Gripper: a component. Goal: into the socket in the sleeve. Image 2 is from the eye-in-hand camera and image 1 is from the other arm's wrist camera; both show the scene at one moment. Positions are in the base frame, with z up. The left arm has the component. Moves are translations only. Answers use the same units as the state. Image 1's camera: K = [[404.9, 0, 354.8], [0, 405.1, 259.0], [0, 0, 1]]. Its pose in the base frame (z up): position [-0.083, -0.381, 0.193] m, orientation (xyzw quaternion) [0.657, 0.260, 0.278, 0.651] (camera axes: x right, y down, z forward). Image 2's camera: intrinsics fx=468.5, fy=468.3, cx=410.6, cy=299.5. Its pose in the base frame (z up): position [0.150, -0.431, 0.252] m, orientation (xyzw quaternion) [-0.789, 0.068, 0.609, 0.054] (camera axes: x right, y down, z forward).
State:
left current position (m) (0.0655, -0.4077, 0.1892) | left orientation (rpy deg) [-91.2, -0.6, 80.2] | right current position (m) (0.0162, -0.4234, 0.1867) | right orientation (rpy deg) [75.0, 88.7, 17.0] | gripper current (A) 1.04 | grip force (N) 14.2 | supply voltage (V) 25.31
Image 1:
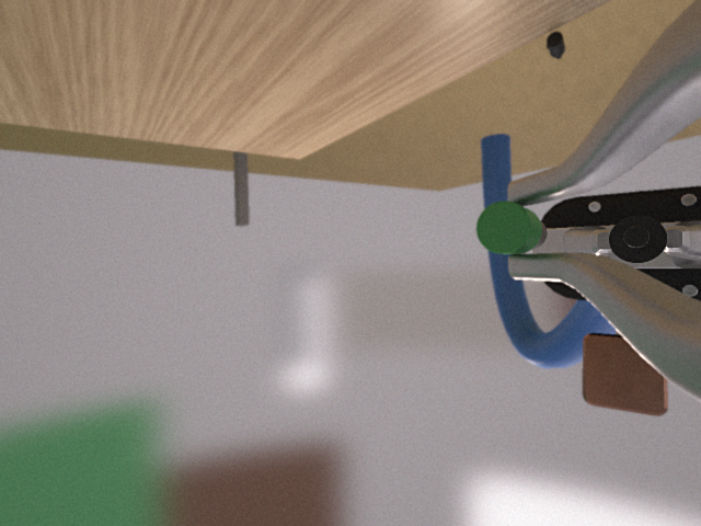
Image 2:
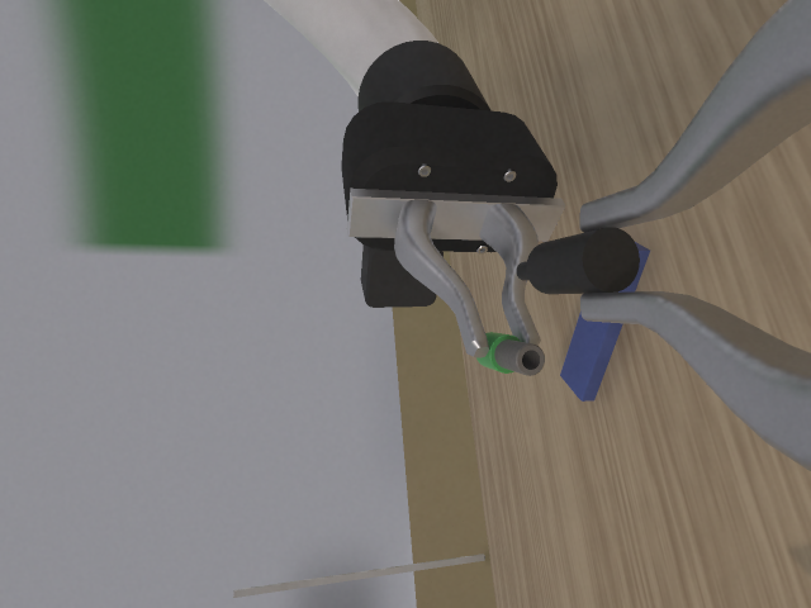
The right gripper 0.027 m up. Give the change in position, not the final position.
(0.0000, 0.0000, 0.0270)
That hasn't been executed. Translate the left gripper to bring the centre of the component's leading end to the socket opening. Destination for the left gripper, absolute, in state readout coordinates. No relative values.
(0.0612, -0.4318, 0.1871)
